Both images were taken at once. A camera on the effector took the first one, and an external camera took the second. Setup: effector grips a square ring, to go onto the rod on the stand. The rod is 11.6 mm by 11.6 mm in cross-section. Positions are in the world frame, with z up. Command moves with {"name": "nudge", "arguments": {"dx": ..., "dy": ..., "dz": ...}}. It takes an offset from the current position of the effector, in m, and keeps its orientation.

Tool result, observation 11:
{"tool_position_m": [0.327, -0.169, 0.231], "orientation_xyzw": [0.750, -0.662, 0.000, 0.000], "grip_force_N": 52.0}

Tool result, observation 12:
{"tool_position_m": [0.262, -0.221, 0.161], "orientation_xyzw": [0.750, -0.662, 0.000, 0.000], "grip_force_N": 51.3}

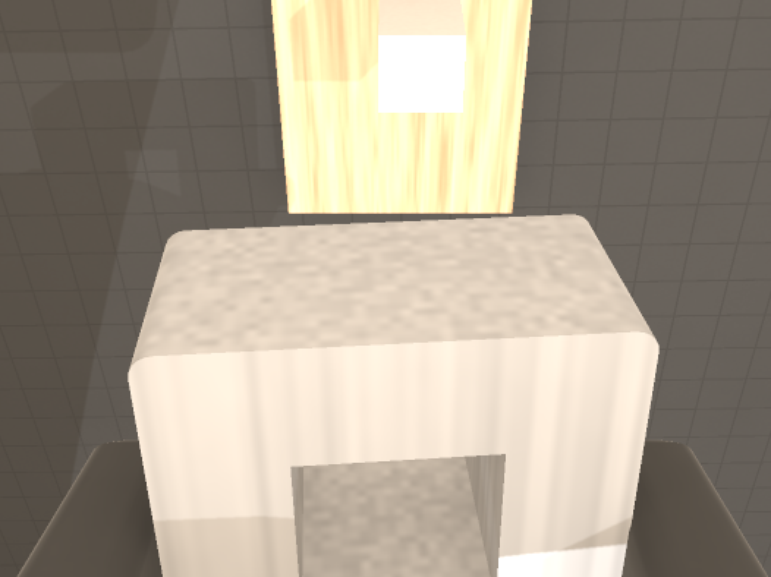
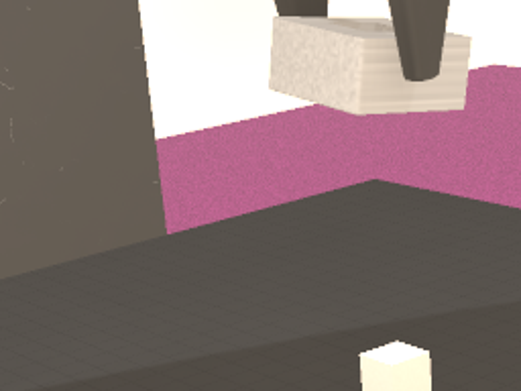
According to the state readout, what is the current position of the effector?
[0.262, -0.221, 0.161]

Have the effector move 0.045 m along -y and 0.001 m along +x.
{"name": "nudge", "arguments": {"dx": 0.001, "dy": -0.045, "dz": 0.000}}

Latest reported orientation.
[0.750, -0.662, 0.000, 0.000]

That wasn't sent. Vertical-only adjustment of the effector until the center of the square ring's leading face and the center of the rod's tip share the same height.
{"name": "nudge", "arguments": {"dx": 0.000, "dy": 0.000, "dz": -0.058}}
